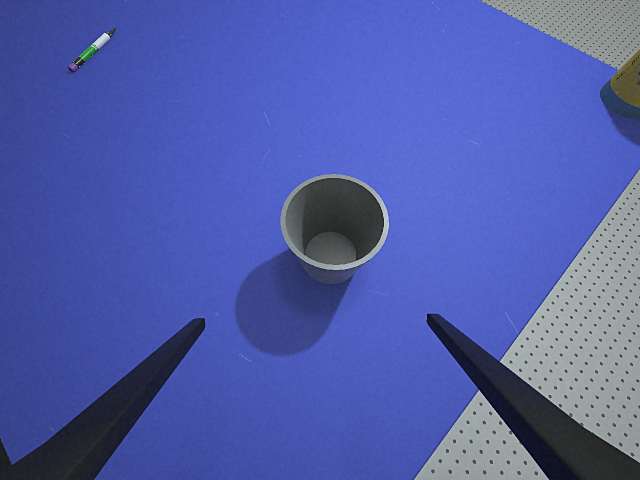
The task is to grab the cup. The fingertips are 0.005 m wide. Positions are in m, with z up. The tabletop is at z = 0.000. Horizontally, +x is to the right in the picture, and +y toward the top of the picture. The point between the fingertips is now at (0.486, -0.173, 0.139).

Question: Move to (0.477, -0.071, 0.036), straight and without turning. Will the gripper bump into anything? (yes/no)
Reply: yes
